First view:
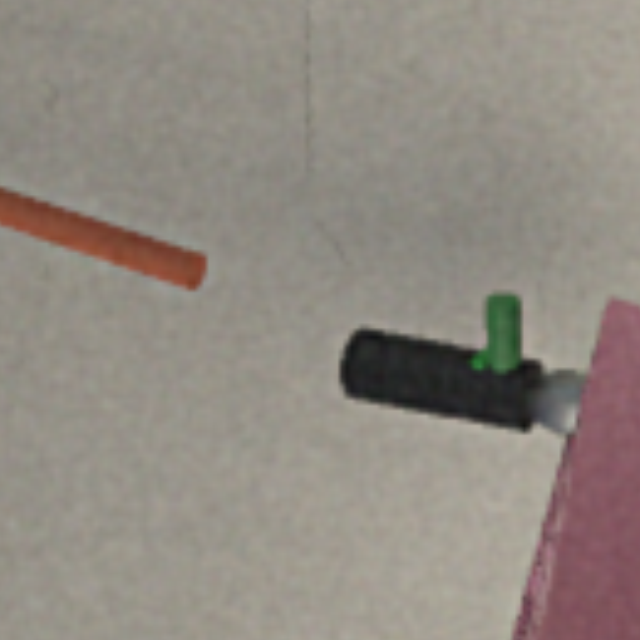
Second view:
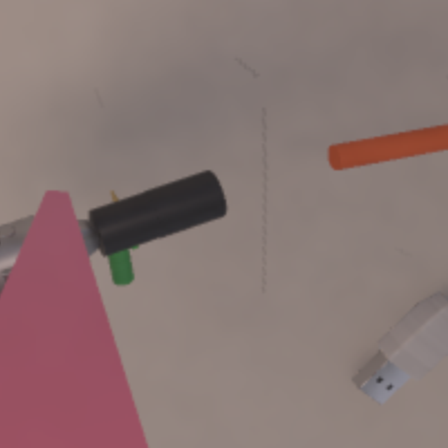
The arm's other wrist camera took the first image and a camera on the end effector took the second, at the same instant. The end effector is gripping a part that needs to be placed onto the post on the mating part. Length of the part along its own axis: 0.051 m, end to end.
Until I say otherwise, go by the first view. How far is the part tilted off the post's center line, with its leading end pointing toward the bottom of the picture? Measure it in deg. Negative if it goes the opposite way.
6.7
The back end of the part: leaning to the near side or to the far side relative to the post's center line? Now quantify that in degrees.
near side, 6.0°
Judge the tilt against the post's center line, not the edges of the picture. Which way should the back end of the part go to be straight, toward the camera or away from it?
Away from the camera, by 6.0°.
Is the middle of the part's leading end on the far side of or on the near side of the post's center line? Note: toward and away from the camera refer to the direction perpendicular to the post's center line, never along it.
near side
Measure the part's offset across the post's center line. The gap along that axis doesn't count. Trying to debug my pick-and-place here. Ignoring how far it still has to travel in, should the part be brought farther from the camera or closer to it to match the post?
Farther
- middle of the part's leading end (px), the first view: (356, 363)
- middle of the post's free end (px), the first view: (197, 272)
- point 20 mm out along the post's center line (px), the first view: (321, 313)
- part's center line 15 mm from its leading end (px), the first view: (459, 382)
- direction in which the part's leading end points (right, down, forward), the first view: [-0.95, -0.14, 0.28]
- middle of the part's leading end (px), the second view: (217, 192)
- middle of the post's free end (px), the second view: (333, 157)
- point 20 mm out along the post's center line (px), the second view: (244, 174)
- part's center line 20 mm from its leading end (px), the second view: (121, 225)
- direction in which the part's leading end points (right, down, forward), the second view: [0.94, -0.30, 0.16]
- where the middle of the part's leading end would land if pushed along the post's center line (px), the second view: (350, 167)
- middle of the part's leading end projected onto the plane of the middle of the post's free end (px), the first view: (172, 301)
